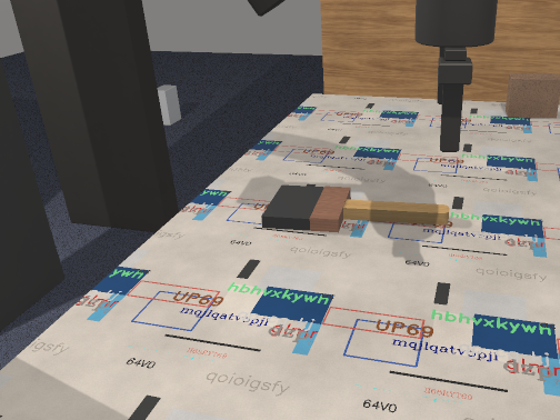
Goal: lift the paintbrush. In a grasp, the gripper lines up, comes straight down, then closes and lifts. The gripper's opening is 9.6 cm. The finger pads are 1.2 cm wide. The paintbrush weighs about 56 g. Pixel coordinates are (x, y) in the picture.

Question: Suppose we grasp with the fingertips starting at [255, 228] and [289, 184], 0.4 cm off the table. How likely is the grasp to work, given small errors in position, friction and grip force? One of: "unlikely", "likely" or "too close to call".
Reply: too close to call
